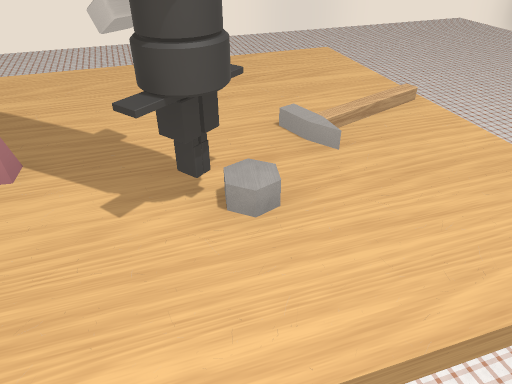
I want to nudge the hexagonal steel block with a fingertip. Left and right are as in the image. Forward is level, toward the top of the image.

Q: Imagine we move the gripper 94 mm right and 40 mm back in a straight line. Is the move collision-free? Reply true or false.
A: false
